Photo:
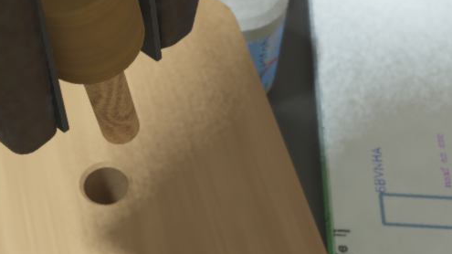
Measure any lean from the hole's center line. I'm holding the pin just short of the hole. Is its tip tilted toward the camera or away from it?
Away from the camera.

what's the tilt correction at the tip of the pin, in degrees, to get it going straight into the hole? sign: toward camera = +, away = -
+10.0°

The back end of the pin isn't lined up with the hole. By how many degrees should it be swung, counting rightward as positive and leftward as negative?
+6.5°

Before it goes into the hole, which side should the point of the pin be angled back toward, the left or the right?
It should be angled back toward the left.

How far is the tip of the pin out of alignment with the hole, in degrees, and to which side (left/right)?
6.5 degrees, right

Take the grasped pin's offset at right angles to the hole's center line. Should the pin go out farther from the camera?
Yes

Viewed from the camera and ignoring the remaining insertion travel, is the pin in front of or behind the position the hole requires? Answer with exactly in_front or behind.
in_front

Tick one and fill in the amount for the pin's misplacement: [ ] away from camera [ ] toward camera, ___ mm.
Toward camera, 4.5 mm

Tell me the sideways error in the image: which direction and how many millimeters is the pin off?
Right, 3.7 mm

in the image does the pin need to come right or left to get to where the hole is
left

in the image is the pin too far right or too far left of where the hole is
too far right
